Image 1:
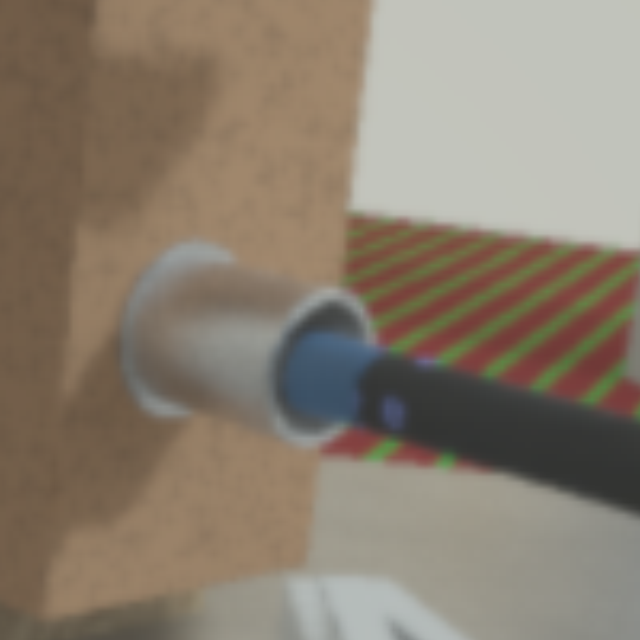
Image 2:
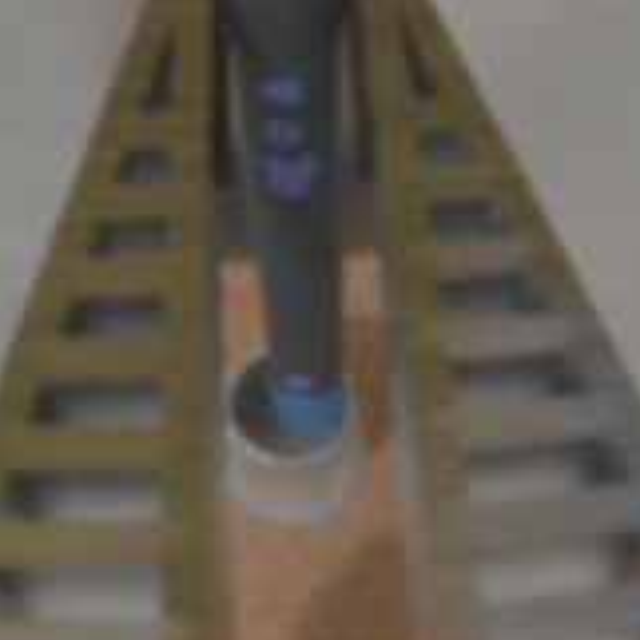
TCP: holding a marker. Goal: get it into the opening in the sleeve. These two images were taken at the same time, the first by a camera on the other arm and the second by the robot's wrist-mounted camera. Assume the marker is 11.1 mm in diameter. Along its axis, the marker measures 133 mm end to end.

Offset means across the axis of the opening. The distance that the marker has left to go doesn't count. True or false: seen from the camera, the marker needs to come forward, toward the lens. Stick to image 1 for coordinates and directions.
False

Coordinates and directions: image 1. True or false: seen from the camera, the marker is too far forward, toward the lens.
True

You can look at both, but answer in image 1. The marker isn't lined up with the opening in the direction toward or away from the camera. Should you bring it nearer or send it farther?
Farther
